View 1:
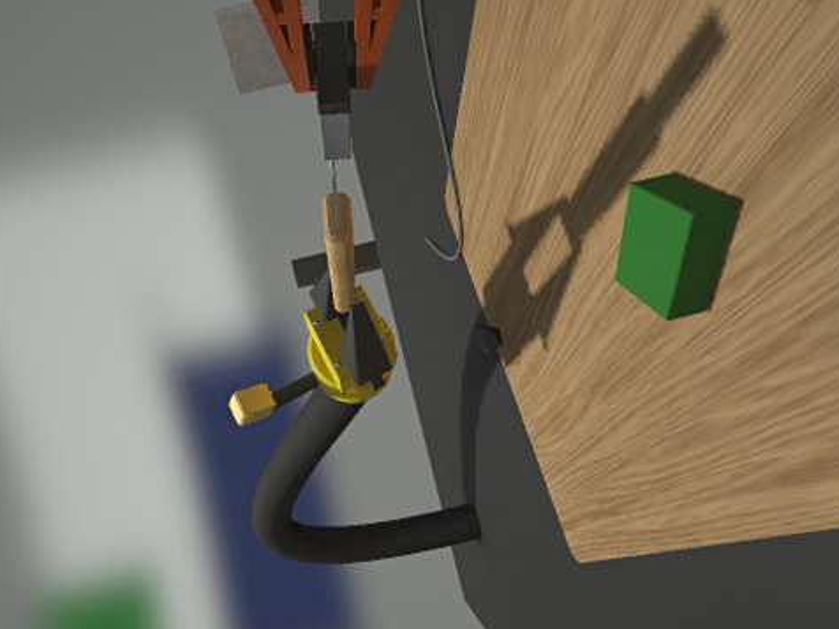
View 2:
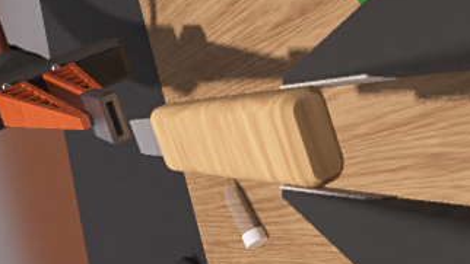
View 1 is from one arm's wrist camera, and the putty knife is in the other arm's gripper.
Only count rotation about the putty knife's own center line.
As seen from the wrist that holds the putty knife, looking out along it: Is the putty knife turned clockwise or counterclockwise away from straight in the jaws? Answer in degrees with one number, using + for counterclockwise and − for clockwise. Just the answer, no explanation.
+22
